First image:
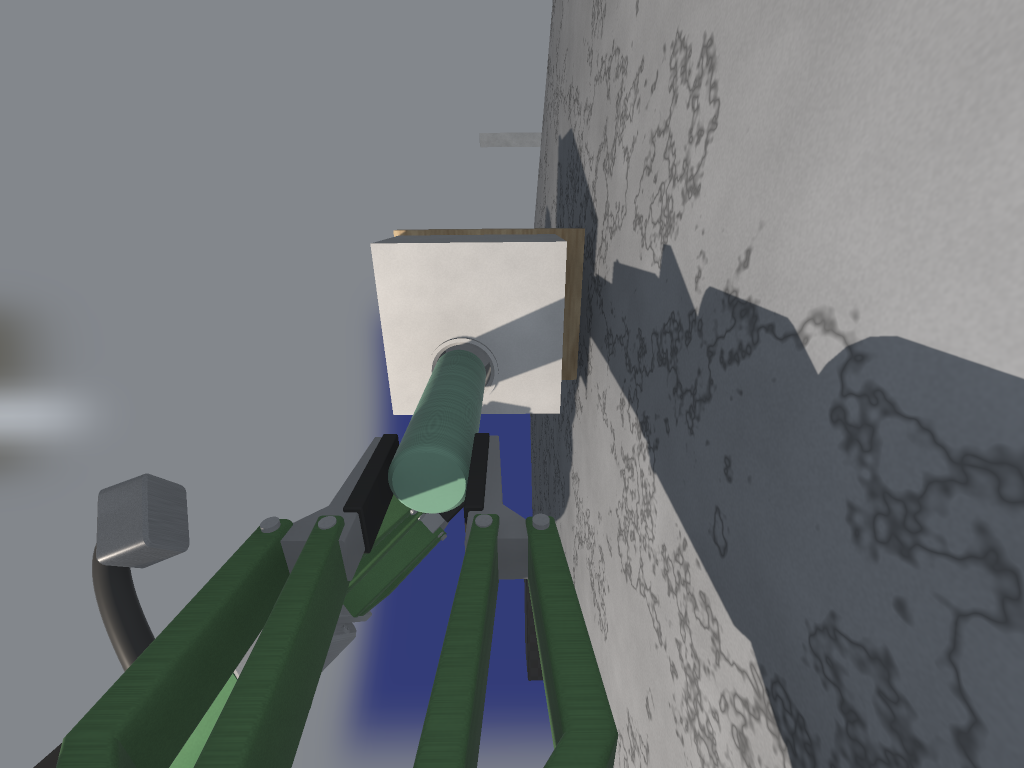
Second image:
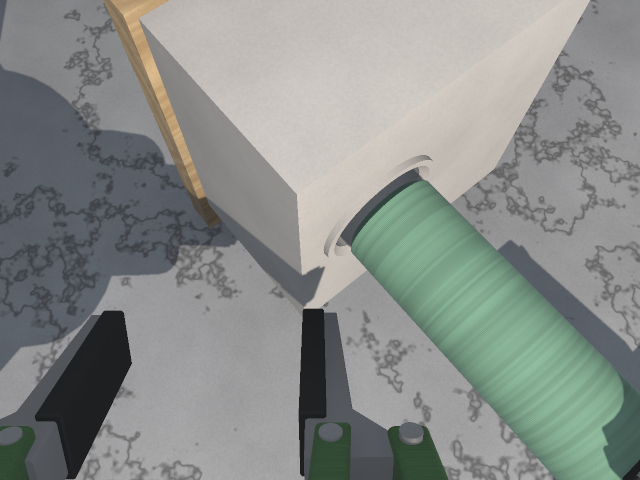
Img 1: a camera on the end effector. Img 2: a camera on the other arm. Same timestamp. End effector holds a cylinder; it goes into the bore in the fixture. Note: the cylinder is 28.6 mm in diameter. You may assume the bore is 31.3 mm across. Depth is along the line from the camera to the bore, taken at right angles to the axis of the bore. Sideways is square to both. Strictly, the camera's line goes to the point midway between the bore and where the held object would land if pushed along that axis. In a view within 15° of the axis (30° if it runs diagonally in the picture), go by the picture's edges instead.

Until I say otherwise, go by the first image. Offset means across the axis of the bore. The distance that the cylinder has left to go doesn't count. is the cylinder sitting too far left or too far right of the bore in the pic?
too far left
